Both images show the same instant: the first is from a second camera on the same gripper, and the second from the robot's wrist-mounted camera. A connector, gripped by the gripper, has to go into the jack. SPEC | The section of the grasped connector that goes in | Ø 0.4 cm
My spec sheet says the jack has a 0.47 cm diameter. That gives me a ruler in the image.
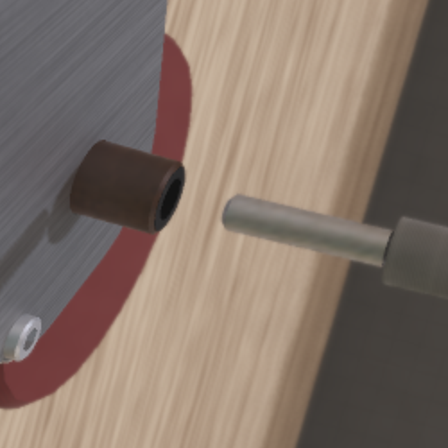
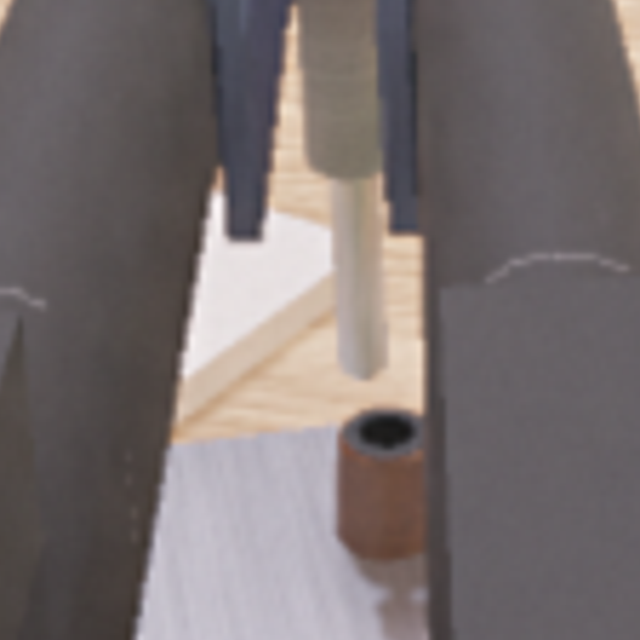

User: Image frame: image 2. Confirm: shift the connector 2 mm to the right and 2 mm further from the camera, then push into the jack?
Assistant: No. Swing the connector's tail end 3 deg to the right, pivoting on its tip. Then make that move, and push it straight in.
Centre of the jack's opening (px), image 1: (170, 198)
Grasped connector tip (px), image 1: (227, 210)
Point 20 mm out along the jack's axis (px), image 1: (351, 249)
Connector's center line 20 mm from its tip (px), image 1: (411, 254)
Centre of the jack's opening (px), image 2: (386, 432)
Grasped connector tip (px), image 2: (364, 370)
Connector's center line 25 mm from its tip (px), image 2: (347, 71)
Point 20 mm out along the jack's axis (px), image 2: (389, 197)
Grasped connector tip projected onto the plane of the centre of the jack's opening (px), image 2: (363, 448)
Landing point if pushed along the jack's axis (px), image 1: (164, 193)
